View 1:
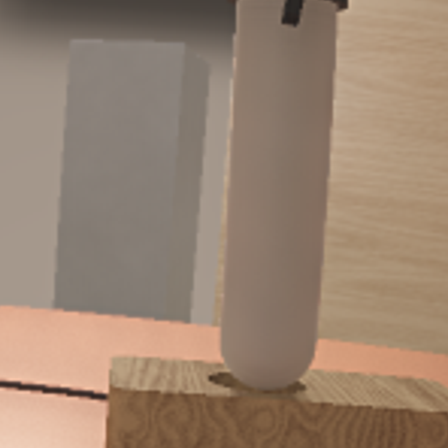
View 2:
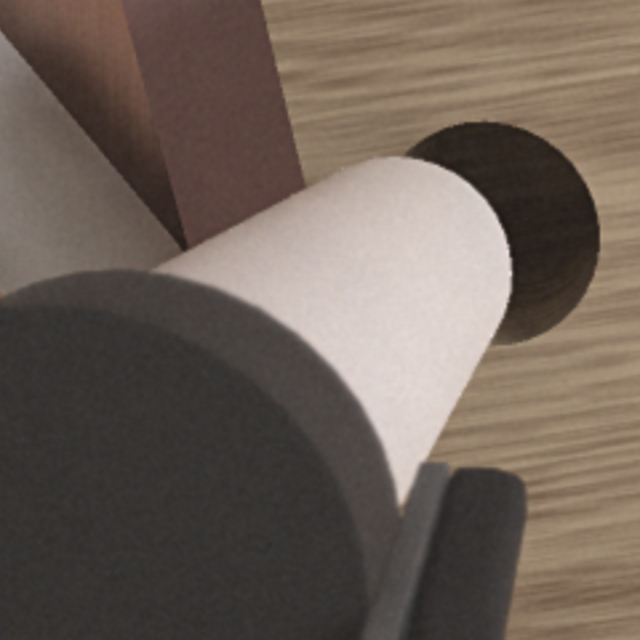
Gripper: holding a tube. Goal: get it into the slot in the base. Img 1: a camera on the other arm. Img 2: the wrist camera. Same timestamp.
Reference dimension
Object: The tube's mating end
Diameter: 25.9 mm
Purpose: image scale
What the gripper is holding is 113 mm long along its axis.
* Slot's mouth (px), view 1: [257, 382]
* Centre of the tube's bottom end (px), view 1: [264, 388]
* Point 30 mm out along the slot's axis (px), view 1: [267, 274]
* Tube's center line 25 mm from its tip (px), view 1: [271, 295]
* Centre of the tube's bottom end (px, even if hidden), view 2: [418, 252]
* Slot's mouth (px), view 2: [488, 236]
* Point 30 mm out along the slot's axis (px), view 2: [459, 286]
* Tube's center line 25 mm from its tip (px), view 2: [380, 290]
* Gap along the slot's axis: 0.2 mm
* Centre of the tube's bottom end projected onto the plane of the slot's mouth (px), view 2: [418, 252]
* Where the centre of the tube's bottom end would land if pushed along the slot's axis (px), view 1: [264, 389]

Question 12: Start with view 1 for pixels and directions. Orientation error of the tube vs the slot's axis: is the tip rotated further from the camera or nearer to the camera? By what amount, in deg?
1° further

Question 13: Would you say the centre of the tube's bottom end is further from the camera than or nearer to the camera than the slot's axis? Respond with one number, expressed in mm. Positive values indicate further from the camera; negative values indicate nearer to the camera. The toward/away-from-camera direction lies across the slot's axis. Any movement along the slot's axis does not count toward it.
-8.7

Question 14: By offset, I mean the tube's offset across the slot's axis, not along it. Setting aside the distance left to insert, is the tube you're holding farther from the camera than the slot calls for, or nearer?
Nearer

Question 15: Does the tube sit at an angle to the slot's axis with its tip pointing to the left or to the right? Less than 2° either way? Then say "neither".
neither
